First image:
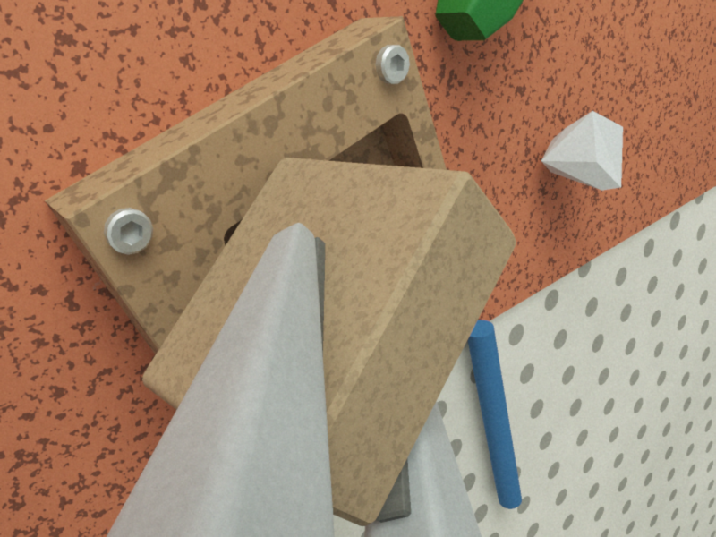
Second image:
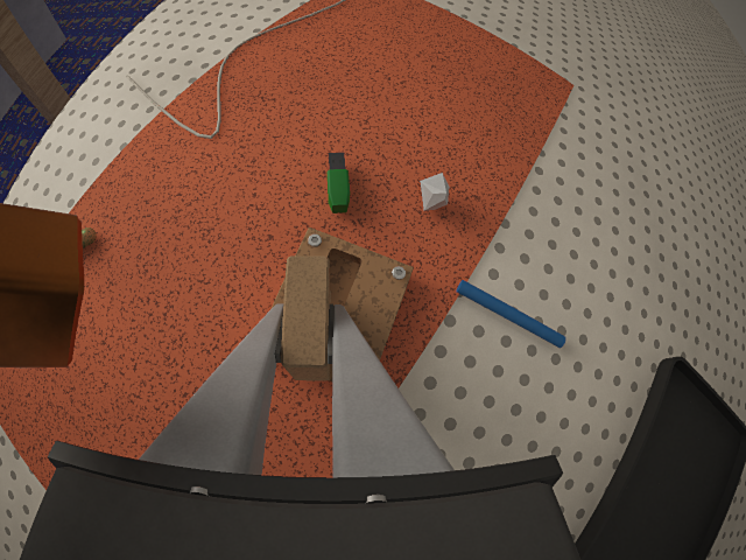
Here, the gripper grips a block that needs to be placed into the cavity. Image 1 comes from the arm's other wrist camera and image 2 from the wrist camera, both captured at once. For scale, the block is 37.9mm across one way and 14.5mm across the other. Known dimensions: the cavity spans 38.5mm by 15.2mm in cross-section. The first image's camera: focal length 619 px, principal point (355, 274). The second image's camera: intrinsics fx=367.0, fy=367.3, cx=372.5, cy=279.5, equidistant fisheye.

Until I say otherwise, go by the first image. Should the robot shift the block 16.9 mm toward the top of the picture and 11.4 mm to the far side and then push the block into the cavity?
Not yet. Swing the block's back end 7° toward the bottom of the picture, pivoting on its leading end. Twist it 22° clockwise, as seen from its back end. Then make that move, and guide it straight in.

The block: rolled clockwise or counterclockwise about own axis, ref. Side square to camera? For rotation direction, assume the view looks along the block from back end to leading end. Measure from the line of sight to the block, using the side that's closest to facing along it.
clockwise
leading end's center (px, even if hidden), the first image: (247, 286)
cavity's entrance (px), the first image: (335, 207)
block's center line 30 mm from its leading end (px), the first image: (392, 339)
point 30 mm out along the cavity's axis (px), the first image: (471, 253)
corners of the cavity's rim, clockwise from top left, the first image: (219, 234), (405, 108), (428, 185), (262, 311)
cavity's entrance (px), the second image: (330, 292)
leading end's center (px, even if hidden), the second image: (312, 334)
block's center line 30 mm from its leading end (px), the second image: (306, 312)
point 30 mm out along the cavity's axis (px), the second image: (329, 271)
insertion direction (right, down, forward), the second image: [-0.09, 0.27, 0.96]
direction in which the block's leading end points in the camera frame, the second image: [-0.10, 0.39, 0.92]
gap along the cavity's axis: 3.8 mm
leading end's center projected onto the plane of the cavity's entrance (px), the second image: (312, 336)
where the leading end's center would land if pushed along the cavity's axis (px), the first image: (236, 279)

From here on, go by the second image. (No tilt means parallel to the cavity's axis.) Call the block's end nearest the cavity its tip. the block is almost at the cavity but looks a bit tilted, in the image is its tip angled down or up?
its tip is angled down.
